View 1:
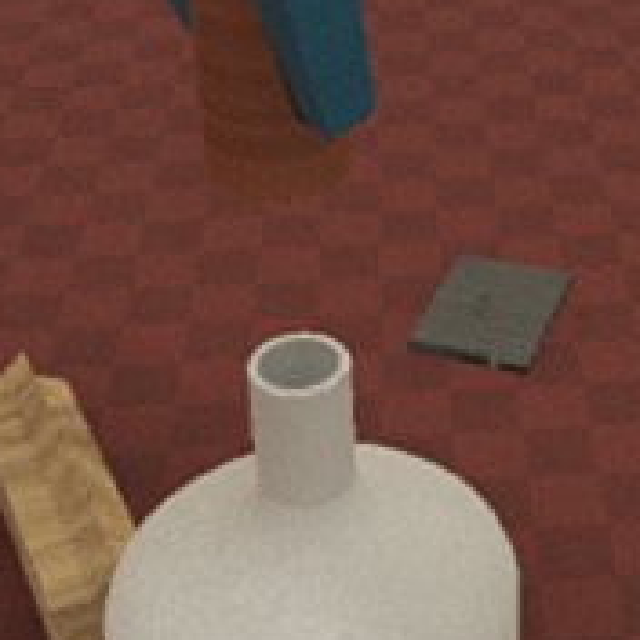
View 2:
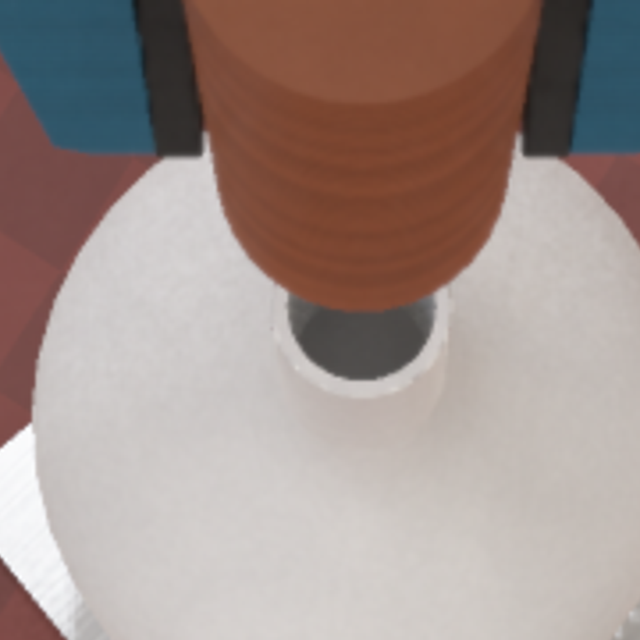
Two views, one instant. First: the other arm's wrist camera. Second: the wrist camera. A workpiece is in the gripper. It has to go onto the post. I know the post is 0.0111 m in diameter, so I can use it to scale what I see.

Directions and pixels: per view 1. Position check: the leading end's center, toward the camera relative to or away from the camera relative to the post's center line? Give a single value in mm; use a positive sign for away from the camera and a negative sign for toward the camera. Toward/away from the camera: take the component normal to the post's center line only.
0

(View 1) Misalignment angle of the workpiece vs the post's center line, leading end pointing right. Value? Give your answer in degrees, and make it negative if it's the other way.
0

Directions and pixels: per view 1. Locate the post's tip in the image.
[298, 362]

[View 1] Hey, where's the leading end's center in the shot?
[279, 164]

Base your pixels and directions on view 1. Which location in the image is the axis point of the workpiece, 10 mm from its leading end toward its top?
[273, 78]

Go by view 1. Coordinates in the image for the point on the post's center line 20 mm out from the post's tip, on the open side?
[287, 208]

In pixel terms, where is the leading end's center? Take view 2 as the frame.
[362, 165]

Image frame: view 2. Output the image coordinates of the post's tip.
[361, 305]

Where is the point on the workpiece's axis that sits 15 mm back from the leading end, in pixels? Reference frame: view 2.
[362, 63]

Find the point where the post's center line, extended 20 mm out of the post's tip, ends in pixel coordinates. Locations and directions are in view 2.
[361, 208]

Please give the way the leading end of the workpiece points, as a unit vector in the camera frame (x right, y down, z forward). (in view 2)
[0.00, -0.01, 1.00]

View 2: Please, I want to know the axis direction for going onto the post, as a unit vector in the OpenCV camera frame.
[0.00, -0.01, 1.00]

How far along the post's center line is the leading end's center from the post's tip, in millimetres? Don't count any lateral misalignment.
26 mm

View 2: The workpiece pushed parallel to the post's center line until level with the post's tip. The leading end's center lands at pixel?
[362, 296]

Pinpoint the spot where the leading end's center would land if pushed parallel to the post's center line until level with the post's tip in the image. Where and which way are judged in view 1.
[294, 364]
